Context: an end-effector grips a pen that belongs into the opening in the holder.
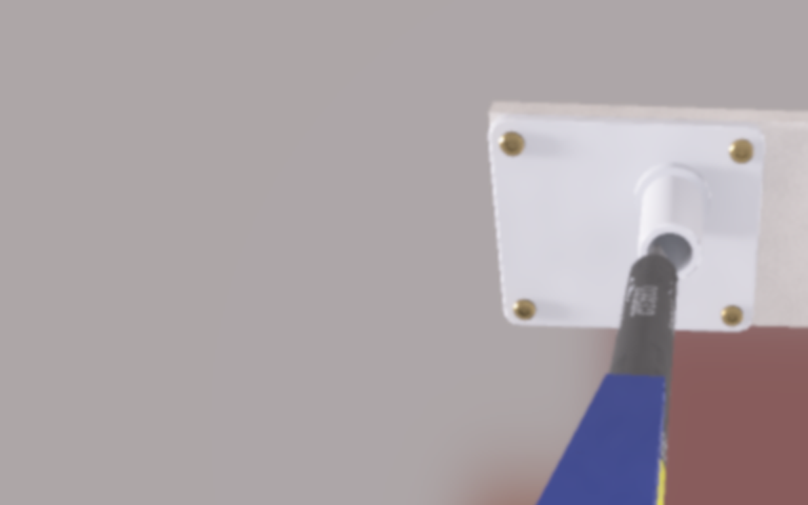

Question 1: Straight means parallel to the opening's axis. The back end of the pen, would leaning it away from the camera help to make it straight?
Yes

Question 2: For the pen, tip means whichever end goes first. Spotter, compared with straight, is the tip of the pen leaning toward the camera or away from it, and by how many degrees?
Away from the camera, 13°

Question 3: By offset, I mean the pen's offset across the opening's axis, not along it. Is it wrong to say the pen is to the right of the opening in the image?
Yes

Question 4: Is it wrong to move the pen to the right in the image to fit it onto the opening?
No

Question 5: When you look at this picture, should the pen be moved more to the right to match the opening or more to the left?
right

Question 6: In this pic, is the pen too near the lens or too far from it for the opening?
Too near
